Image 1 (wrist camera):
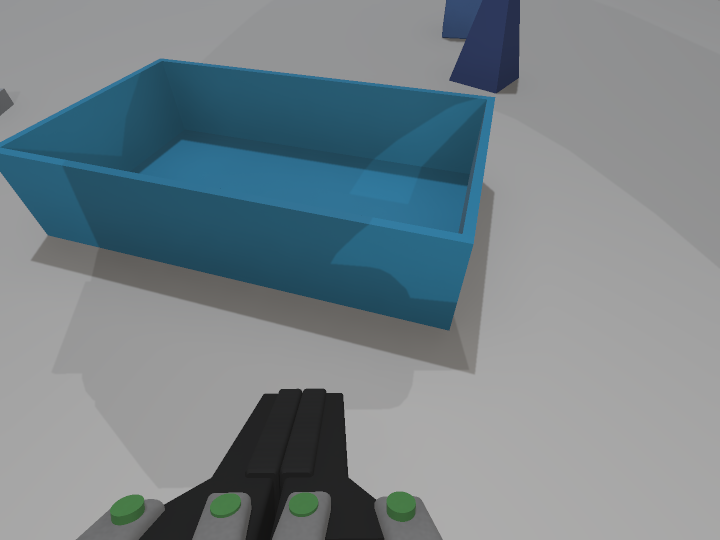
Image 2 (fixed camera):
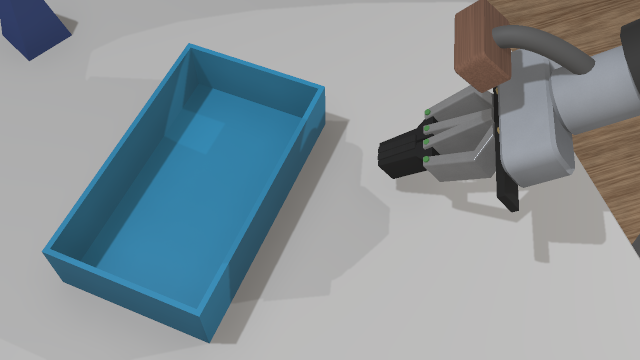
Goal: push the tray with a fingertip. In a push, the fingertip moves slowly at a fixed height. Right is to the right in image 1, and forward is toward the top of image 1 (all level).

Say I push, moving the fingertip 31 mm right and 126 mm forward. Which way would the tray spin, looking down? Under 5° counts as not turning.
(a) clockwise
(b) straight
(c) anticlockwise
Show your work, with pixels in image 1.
The push goes from (304, 429) to (392, 172).
In image 1, it goes mostly up.
The center of mass is at (276, 178). Projected to the push's height, it's at (272, 158).
The push's line passes right of the center of mass.
Pushing up, right of the center of mass, turns it counterclockwise.
Answer: c

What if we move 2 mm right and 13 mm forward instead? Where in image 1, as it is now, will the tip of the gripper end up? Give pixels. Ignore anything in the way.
(317, 385)

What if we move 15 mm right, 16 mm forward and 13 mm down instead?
(360, 395)
